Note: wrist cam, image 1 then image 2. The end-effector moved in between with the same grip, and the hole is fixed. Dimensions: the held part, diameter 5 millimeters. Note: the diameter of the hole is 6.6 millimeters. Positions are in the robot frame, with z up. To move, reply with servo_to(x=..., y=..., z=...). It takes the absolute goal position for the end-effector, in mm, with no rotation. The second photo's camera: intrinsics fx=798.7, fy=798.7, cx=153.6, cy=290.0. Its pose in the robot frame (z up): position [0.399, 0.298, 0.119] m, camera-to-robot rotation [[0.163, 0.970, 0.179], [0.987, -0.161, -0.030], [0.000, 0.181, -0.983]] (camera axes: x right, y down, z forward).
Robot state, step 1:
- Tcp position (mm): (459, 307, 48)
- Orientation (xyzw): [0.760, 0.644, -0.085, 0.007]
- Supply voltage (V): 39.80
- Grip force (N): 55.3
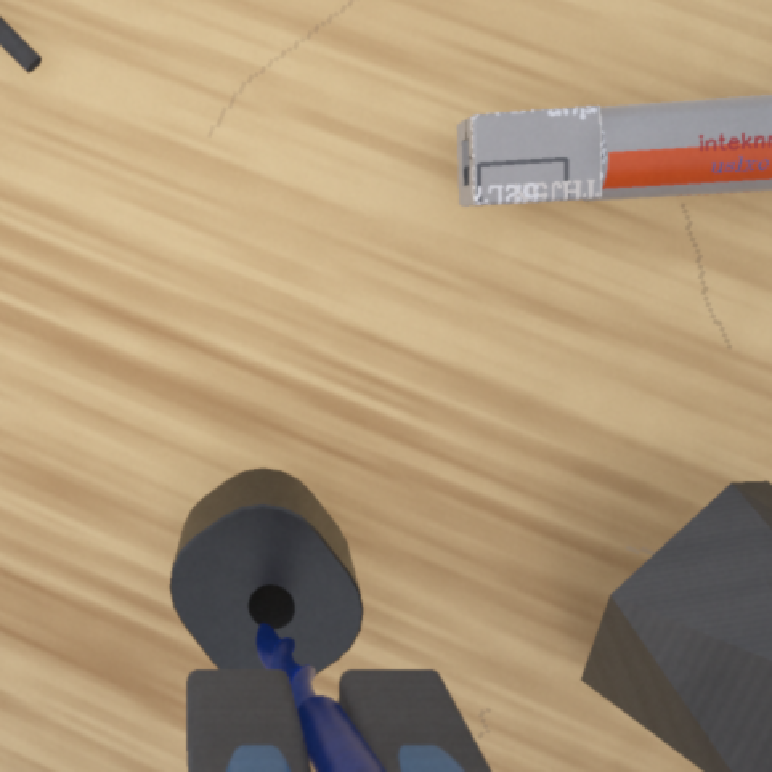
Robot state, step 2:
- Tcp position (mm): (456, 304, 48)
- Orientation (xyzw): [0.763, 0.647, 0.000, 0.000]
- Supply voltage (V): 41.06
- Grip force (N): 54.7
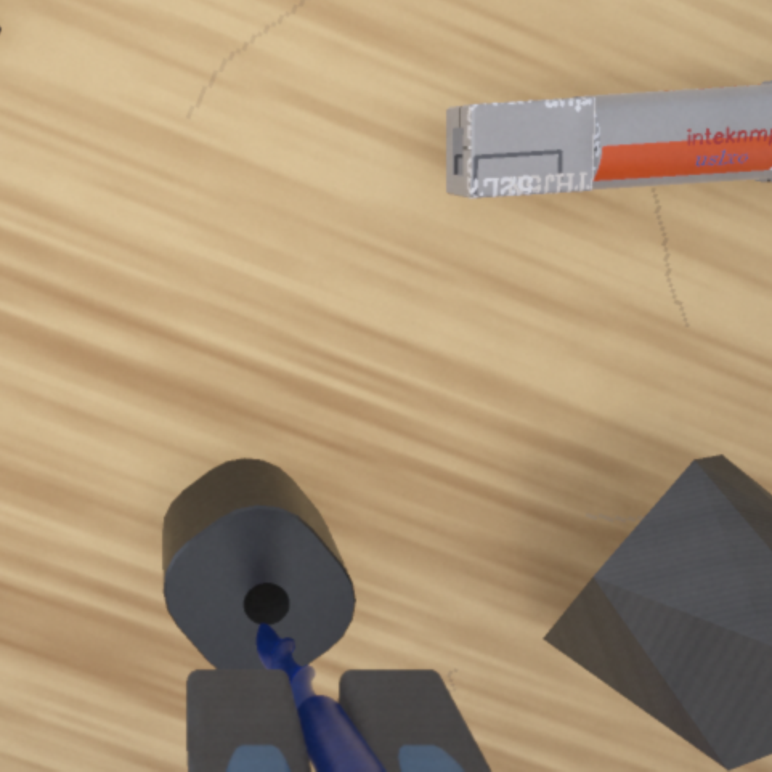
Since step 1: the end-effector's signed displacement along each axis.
(-3, -3, 0)
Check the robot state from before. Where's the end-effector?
(456, 304, 48)
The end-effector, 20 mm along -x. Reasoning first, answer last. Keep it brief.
Now at (456, 304, 48)
Move by (-20, 0, 0)
x: 456 - 20 = 436
y: 304 + 0 = 304
z: 48 + 0 = 48
Answer: servo_to(x=436, y=304, z=48)
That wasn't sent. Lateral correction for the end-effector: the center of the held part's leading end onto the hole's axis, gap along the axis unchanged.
servo_to(x=454, y=304, z=48)
